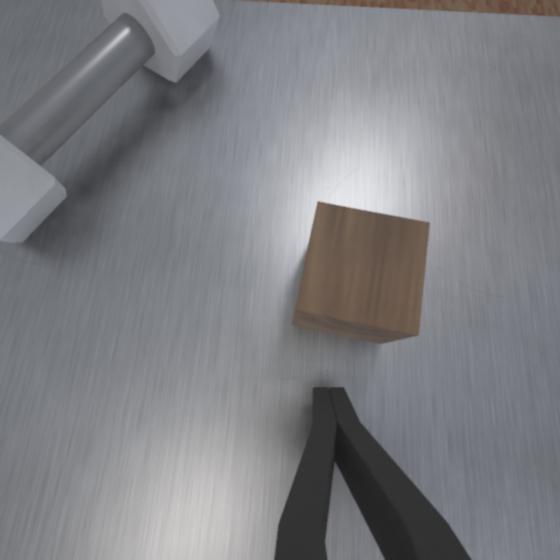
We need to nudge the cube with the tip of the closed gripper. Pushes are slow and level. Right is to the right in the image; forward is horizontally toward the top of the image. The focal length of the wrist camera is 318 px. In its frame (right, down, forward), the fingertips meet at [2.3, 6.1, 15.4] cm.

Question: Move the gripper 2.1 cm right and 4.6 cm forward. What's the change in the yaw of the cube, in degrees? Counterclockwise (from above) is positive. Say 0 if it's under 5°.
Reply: 21
